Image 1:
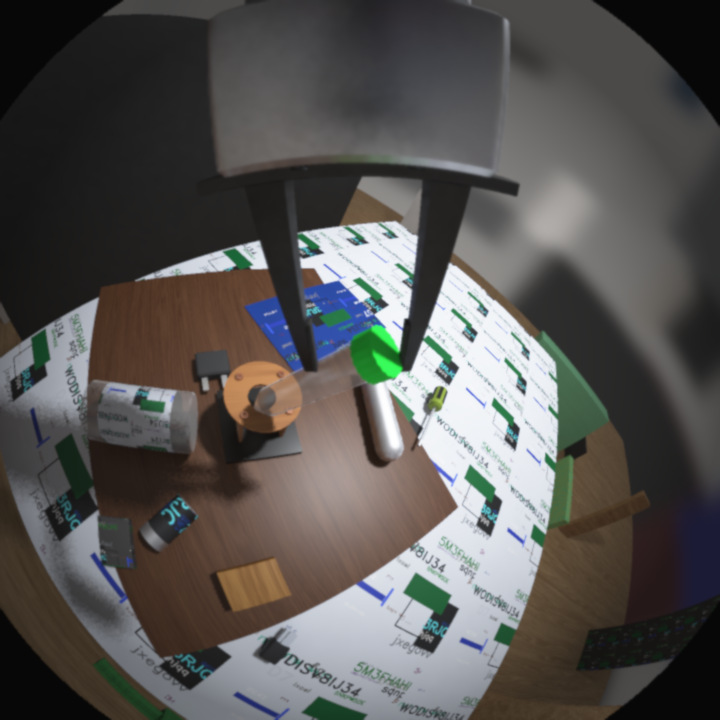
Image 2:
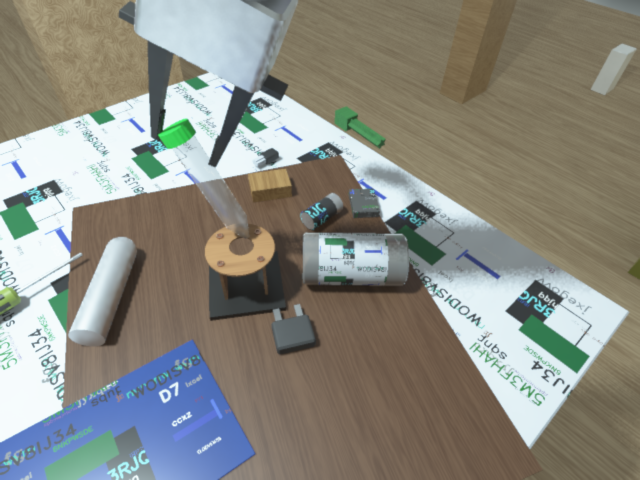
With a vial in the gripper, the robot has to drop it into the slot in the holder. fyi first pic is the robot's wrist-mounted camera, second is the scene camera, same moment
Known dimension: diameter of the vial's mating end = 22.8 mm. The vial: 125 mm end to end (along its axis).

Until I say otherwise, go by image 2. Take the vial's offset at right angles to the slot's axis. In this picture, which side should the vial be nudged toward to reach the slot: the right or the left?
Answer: It should be nudged toward the left.
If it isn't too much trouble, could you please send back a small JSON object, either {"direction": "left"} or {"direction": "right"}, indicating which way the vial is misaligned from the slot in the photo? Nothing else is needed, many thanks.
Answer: {"direction": "right"}
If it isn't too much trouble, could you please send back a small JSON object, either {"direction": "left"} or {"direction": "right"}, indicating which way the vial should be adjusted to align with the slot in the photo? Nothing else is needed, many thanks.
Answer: {"direction": "left"}
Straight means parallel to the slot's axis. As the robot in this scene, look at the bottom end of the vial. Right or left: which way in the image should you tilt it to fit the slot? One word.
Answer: left
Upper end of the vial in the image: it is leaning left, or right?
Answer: left
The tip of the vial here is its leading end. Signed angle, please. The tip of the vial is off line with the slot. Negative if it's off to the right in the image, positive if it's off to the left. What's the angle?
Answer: -22.0°
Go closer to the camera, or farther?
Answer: Closer.
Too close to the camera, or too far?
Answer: Too far.
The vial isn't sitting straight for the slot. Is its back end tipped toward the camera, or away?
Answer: Away
